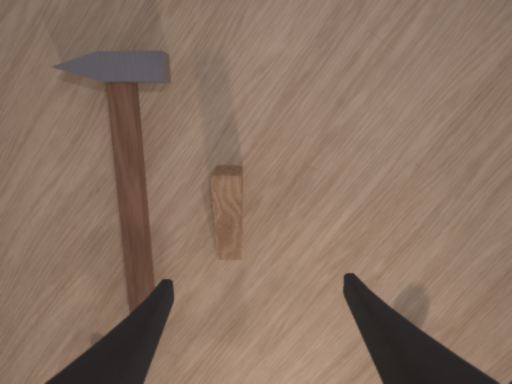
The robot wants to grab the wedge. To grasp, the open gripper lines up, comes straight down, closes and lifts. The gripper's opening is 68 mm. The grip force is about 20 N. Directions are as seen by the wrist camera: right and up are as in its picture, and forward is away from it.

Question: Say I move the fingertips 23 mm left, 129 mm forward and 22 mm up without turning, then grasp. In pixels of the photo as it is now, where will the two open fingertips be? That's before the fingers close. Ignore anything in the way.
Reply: (184, 213) and (272, 210)

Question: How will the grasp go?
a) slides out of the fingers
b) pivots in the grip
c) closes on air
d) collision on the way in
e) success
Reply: c

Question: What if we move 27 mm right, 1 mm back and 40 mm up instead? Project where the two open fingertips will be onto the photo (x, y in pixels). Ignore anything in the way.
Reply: (242, 190) and (413, 184)

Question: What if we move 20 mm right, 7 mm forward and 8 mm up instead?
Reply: (225, 265) and (387, 260)

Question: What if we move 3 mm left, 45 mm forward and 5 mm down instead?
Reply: (188, 275) and (315, 271)

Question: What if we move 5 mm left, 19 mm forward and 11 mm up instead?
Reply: (173, 253) and (322, 248)

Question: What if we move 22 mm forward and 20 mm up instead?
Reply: (185, 233) and (331, 228)

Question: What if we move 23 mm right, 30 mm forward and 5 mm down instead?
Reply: (234, 283) and (374, 278)
